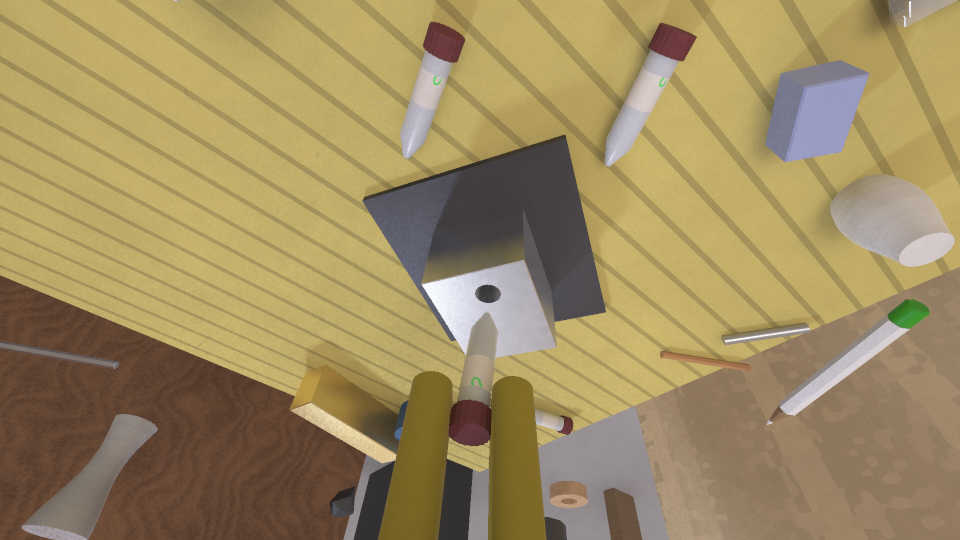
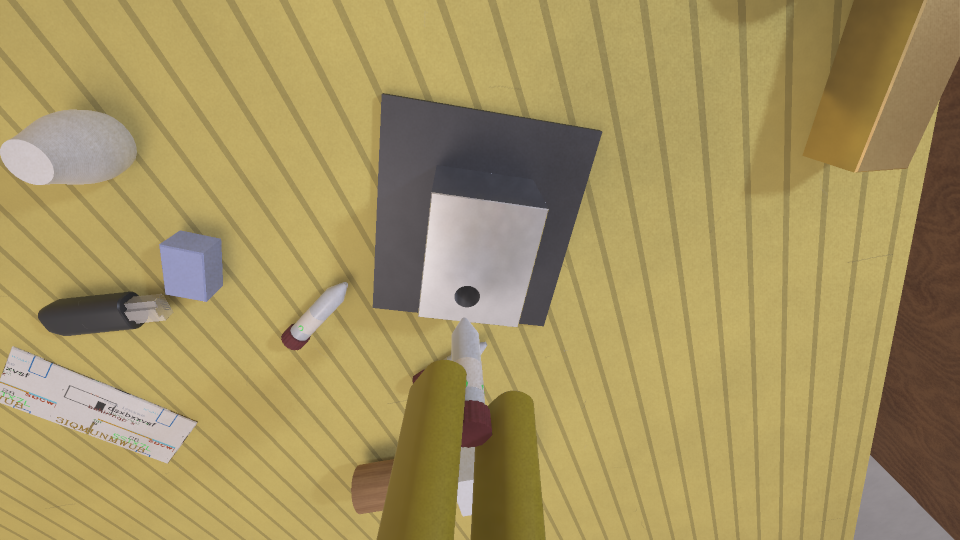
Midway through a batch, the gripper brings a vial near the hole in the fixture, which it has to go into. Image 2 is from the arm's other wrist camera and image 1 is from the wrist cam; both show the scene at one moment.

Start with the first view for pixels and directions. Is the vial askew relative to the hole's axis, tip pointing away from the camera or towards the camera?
Away
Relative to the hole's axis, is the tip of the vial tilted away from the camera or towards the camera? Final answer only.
Away
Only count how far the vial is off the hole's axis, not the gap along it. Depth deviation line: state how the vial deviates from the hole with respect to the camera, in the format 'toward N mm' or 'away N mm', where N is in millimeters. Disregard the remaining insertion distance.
toward 2 mm
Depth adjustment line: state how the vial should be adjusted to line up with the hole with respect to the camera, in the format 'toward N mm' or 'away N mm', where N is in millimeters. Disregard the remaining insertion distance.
away 2 mm
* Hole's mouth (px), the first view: (487, 294)
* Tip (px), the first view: (487, 314)
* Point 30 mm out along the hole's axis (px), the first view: (484, 355)
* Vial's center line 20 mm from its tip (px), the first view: (480, 356)
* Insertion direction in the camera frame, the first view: [0.06, -0.66, 0.75]
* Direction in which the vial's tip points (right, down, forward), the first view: [0.12, -0.61, 0.78]
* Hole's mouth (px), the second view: (467, 296)
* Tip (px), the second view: (464, 320)
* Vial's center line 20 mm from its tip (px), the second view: (466, 359)
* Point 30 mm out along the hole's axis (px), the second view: (468, 345)
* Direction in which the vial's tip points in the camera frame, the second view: [-0.07, -0.57, 0.82]
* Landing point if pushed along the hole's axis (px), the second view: (464, 300)
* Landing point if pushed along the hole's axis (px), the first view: (488, 290)
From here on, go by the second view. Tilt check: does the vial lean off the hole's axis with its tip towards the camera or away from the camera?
Towards
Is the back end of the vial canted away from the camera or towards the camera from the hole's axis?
Away
